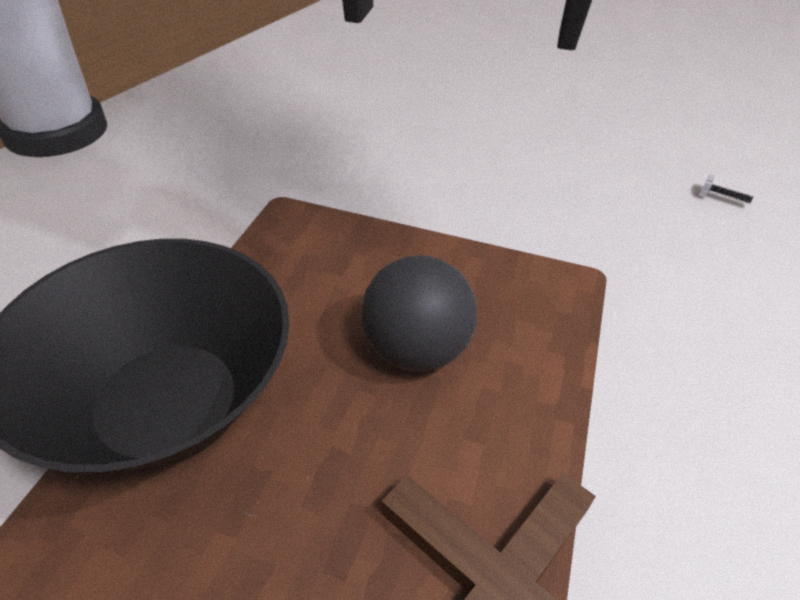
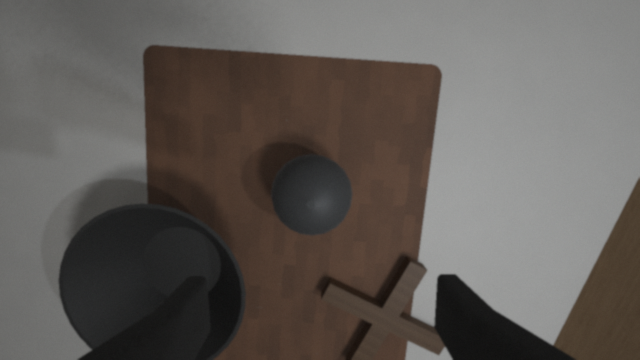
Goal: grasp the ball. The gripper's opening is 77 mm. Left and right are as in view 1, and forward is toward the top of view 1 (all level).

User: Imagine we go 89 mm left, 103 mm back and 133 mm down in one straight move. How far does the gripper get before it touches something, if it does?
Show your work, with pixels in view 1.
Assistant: Path of the gripper's tip: [460, 25] to [242, 427]
Height above the table: 204 mm to 71 mm
Nothing is in the way.
Answer: All the way
